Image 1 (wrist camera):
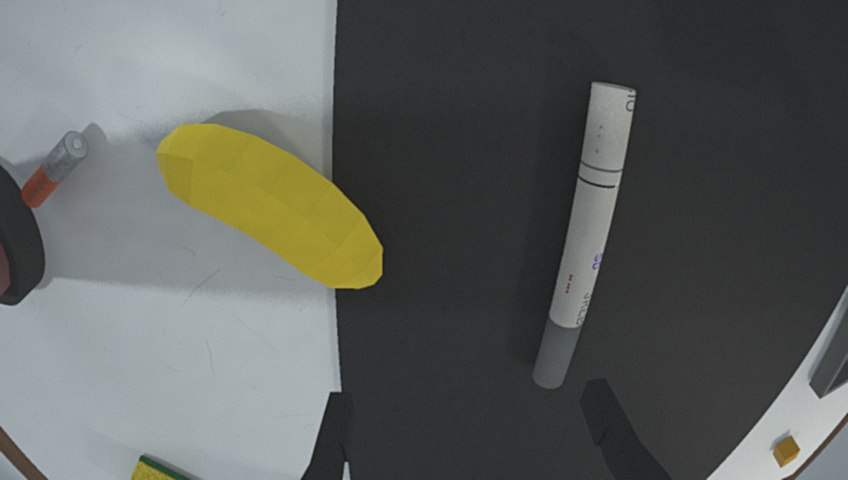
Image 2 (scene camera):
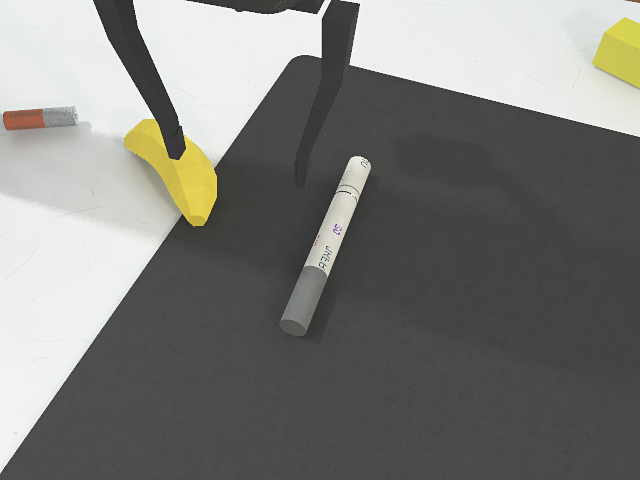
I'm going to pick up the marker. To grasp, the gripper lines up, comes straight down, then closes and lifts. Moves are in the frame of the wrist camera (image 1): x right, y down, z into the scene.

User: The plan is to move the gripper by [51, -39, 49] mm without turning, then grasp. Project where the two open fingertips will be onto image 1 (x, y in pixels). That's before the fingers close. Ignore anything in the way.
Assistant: [499, 262] and [648, 257]

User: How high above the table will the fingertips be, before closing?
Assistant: 6 mm

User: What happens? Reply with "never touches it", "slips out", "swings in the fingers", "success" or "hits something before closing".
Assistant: success
